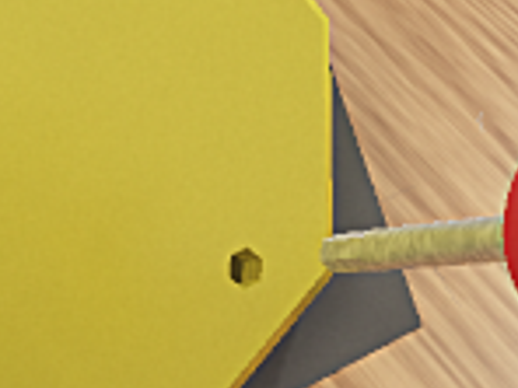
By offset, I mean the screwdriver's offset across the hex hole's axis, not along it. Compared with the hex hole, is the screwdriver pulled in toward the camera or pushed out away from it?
Pushed out
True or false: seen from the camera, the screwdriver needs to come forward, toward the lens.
True
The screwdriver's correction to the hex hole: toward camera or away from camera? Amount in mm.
Toward camera, 6.7 mm.
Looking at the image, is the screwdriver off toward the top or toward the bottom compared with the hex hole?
It's off toward the top of the image.
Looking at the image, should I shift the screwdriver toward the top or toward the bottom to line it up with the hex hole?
Shift it toward the bottom of the image.
